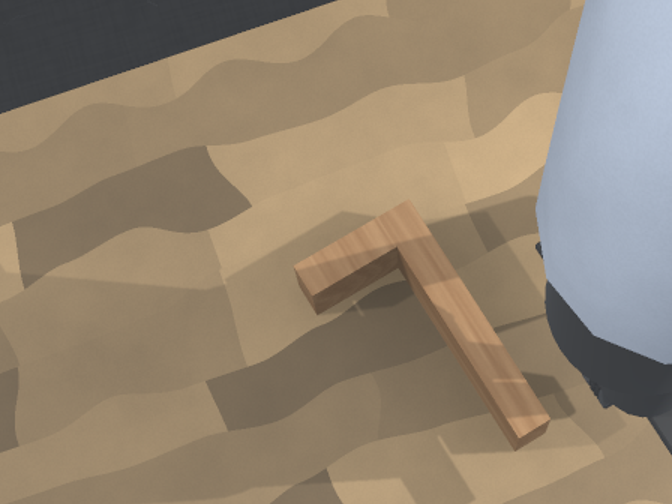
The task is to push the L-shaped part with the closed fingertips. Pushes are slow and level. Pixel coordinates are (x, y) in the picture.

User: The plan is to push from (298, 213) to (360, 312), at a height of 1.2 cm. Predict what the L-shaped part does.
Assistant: It slides, and turns counterclockwise by about 20° (seen from above).

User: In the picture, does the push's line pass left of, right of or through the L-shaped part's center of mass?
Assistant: Left of it

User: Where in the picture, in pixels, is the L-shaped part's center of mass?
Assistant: (431, 309)
